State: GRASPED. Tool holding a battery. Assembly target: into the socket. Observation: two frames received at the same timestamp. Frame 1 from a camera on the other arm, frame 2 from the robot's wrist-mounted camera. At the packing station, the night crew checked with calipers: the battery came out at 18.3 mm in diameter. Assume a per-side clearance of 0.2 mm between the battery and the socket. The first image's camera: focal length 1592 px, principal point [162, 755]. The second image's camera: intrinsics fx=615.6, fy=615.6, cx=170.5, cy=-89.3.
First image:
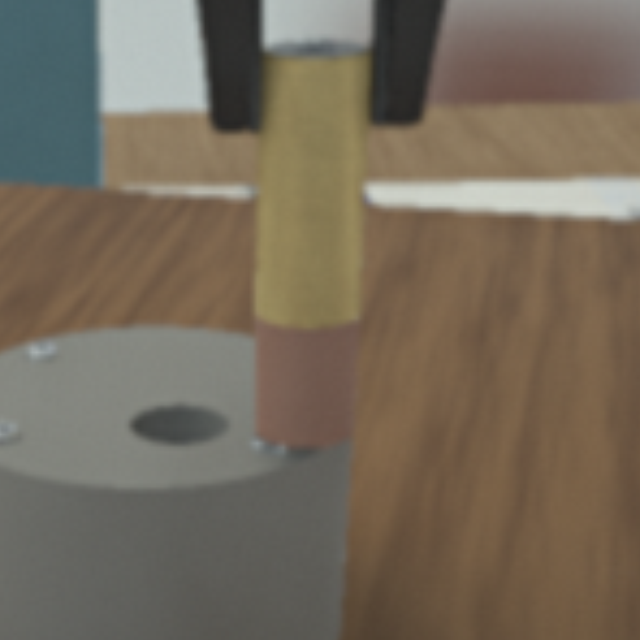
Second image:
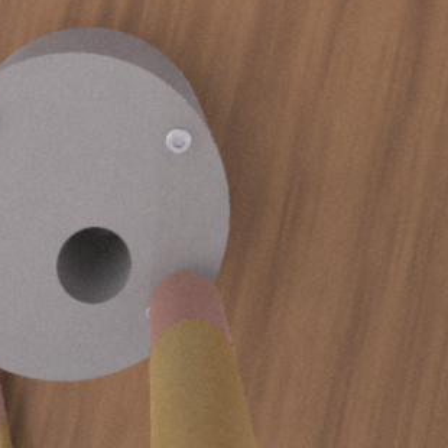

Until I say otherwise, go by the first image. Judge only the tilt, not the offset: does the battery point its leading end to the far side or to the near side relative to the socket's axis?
Near side
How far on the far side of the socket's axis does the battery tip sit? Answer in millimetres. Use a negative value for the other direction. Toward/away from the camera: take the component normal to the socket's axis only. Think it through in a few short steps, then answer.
The first image: leading end at [304, 431], socket at [179, 424]
The second image: leading end at [185, 308], socket at [94, 265]
Let g be the gap along the axis, d the offset away from the first image's camera, and s the offset to the right in the first image
s ≈ 23.2 mm
In the first image it looks -1.3 mm out along the axis: 0.92 g + 0.39 d - 0.02 s = -1.3
In the second image it looks 7.2 mm out along the axis: 0.45 g - 0.89 d - 0.07 s = 7.2
Solving: g = 2.7 mm, d = -8.5 mm
Final answer: -8.5
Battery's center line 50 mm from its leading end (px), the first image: [312, 145]
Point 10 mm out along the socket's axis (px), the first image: [179, 374]
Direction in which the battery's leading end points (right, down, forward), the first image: [0.02, 0.84, 0.54]
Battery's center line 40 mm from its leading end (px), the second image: [200, 427]
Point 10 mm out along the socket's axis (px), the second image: [91, 287]
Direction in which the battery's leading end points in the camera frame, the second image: [-0.05, 0.10, 0.99]
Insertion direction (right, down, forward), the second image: [-0.06, 0.06, 1.00]
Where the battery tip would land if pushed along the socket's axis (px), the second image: [184, 302]
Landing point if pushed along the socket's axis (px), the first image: [303, 444]
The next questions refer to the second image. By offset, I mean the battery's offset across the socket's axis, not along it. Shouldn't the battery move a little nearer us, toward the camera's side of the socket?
Yes
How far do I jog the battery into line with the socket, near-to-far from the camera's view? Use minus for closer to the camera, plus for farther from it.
-10.1 mm
